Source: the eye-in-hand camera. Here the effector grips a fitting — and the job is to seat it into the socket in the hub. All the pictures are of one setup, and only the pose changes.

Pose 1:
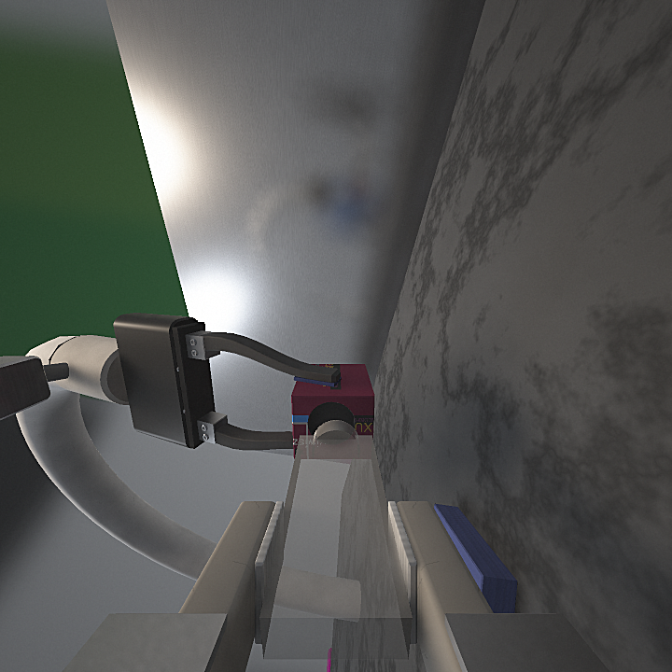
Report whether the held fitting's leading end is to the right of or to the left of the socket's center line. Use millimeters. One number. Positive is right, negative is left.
+2
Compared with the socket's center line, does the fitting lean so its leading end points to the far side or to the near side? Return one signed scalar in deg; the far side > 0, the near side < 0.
0
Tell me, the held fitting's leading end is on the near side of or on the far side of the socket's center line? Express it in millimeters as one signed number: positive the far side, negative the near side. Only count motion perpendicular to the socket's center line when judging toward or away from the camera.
0
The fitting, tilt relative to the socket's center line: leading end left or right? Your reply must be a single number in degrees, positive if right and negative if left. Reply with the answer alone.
0
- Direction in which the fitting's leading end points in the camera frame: [0.00, -0.23, 0.97]

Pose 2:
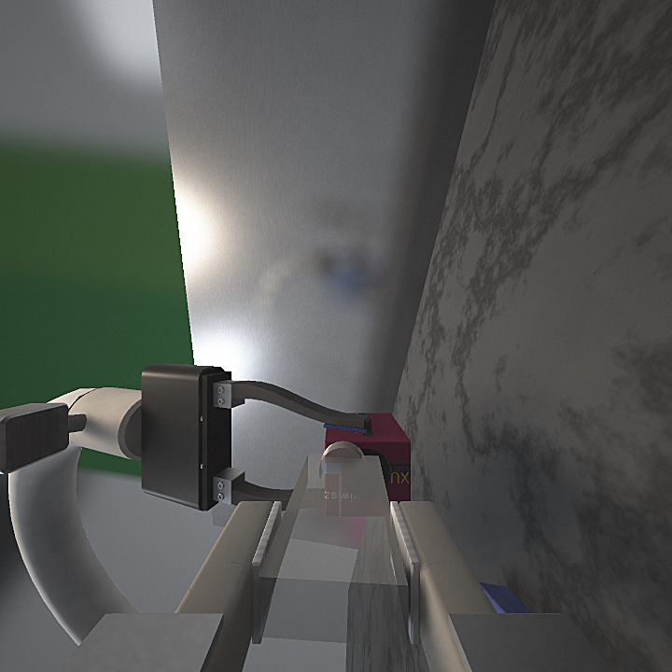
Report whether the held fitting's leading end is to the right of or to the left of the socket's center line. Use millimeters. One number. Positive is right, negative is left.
-11
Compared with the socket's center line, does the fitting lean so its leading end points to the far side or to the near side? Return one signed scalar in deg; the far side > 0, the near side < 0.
+2
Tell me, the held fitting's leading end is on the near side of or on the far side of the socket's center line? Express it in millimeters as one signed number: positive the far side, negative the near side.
-10
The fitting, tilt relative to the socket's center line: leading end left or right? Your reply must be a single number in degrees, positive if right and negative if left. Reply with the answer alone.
+3
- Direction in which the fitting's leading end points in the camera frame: [0.06, 0.03, 1.00]

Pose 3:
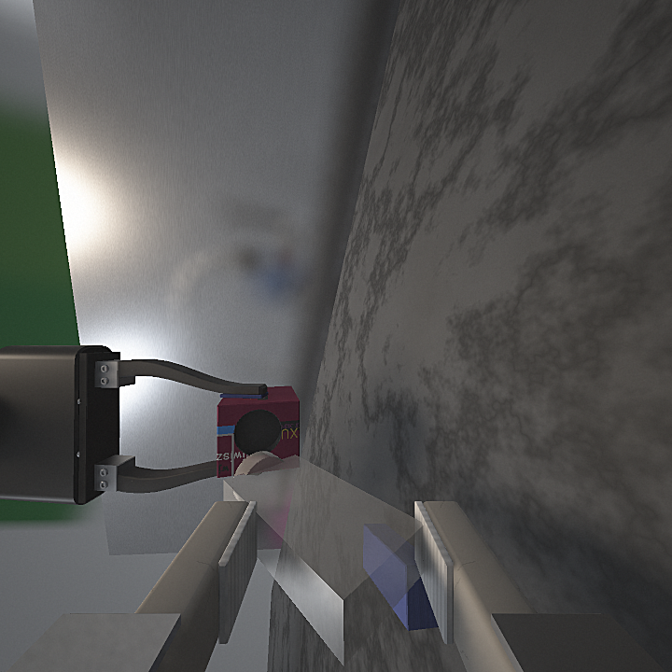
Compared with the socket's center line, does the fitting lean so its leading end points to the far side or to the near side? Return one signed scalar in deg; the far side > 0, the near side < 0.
+3
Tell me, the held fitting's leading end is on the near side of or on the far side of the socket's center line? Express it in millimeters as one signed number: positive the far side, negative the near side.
+9
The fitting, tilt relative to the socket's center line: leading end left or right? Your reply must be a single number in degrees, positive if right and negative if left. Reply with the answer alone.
-28
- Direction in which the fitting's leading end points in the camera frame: [-0.68, 0.03, 0.73]

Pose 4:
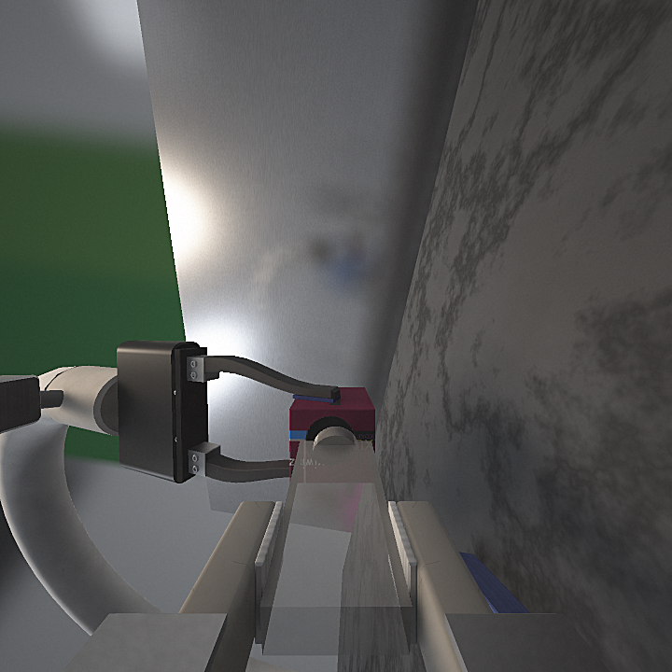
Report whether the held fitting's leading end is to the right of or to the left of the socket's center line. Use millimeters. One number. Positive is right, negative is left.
+3
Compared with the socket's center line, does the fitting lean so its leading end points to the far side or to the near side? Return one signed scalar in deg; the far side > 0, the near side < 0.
-7
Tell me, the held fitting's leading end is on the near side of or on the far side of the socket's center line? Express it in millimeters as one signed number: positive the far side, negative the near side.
0
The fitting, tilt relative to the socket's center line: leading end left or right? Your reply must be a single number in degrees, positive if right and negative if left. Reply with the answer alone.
0
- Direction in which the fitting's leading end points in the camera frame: [0.00, -0.15, 0.99]
